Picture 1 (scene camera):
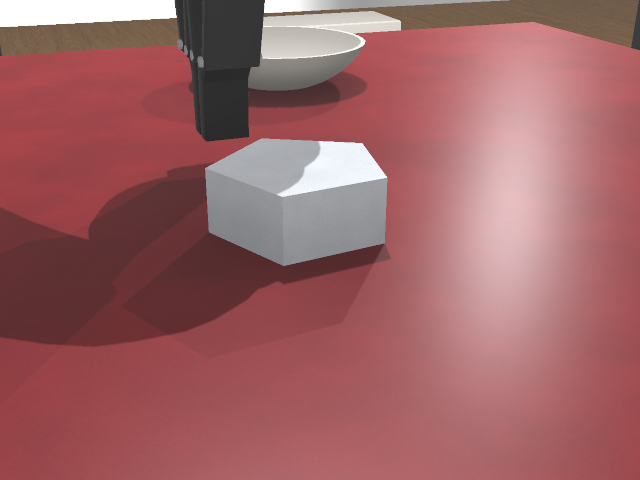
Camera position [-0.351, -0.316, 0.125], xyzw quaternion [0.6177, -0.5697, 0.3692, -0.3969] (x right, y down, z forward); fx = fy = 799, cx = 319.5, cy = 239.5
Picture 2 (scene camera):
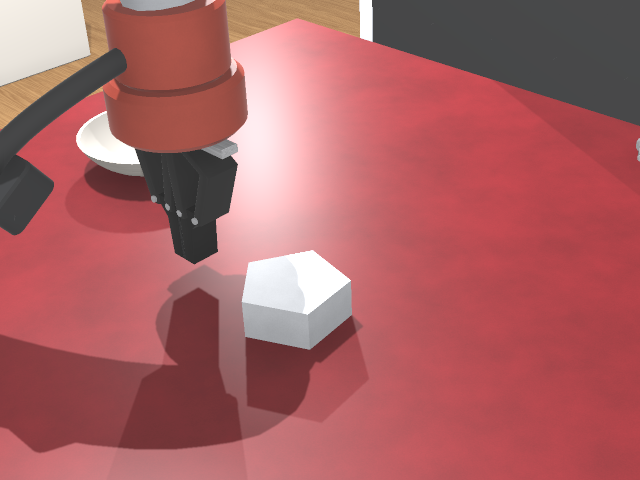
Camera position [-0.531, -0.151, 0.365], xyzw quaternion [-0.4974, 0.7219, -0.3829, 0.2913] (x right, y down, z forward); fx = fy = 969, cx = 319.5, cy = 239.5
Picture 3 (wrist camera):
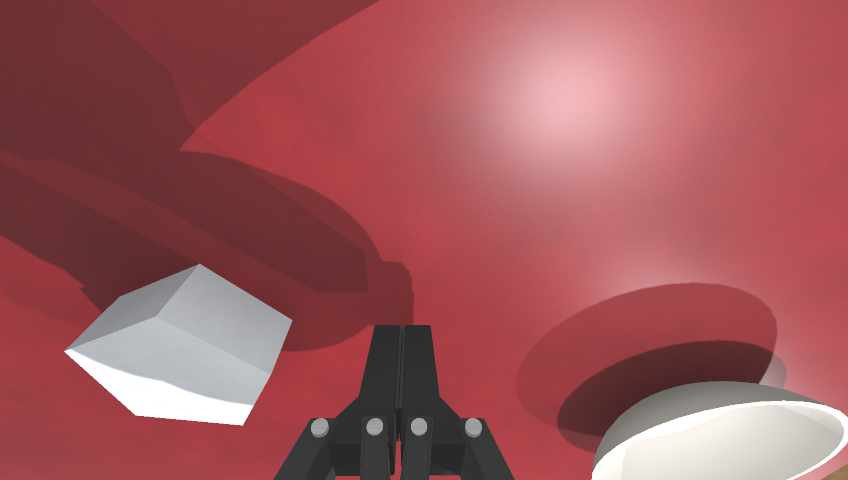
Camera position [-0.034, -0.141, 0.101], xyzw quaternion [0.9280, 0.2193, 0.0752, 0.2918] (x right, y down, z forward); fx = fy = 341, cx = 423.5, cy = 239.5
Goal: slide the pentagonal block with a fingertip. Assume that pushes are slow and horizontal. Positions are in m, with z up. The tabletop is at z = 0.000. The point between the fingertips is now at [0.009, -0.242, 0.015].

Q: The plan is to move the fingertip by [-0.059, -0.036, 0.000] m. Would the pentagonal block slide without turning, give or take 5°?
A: Yes

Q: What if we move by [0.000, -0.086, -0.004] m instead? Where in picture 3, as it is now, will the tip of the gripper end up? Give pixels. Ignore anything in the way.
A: [334, 431]
